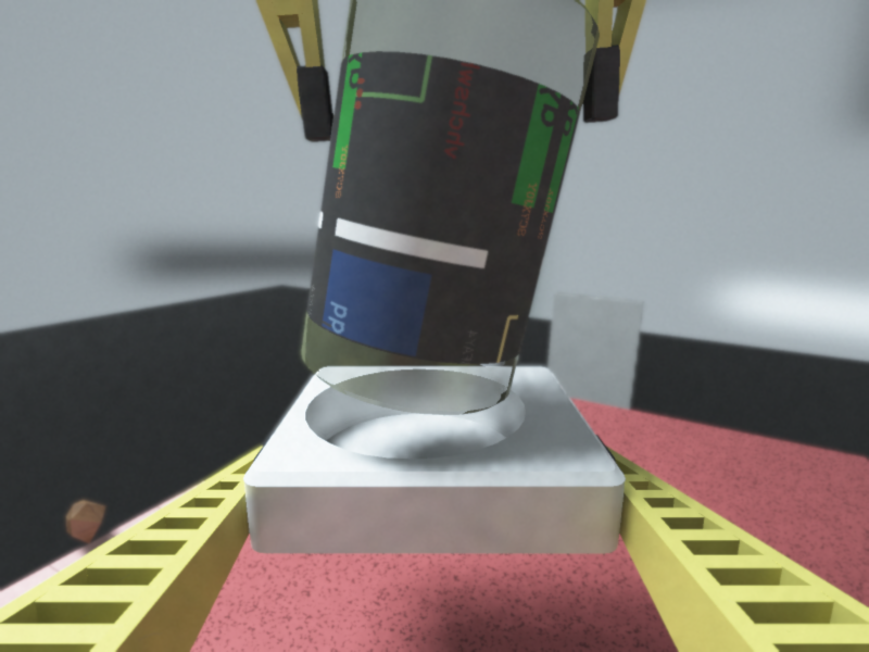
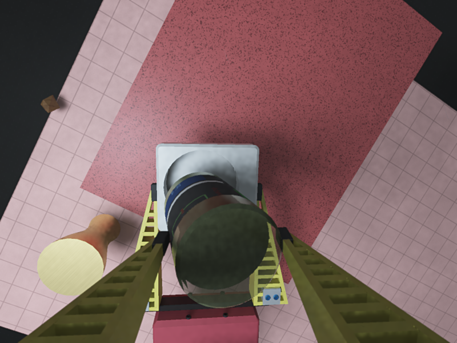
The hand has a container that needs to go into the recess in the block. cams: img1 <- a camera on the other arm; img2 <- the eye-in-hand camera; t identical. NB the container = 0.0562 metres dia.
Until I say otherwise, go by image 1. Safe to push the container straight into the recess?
No. Swing the container's back end 11° left, pivoting on its leading end. Move the container 11.1 mm to the far side. Then slide it straight in.
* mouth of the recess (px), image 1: [416, 404]
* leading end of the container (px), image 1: [406, 371]
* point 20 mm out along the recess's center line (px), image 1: [415, 340]
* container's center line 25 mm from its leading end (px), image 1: [424, 281]
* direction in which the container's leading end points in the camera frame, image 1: [-0.19, 0.95, 0.24]
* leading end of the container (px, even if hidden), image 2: [199, 205]
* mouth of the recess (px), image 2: [201, 187]
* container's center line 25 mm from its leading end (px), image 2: [205, 215]
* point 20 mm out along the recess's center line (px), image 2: [201, 193]
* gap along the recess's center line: 14.4 mm
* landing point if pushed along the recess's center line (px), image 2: [199, 200]
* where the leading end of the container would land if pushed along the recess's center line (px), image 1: [407, 420]
